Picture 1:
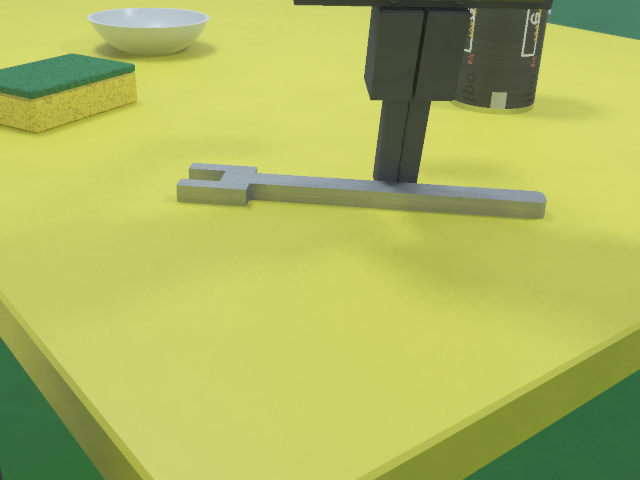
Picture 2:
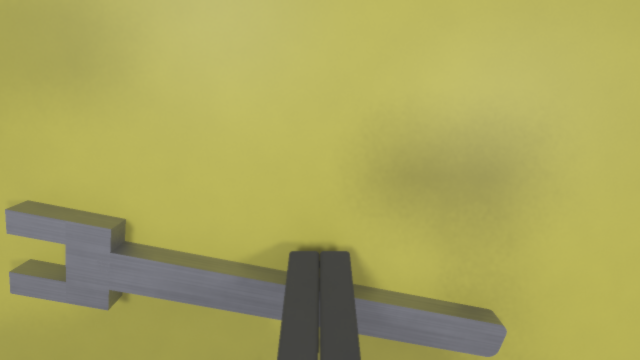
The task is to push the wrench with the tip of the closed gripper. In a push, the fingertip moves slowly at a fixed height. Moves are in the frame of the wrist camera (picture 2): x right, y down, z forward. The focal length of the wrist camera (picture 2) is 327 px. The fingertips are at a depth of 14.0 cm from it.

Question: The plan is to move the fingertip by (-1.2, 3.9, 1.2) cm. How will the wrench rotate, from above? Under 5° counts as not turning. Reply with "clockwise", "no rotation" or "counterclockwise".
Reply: clockwise

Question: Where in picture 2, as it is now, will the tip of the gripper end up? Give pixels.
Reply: (293, 340)

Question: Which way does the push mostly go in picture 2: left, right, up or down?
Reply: down

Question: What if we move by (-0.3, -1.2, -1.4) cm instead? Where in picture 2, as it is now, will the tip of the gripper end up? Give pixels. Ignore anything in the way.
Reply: (311, 240)
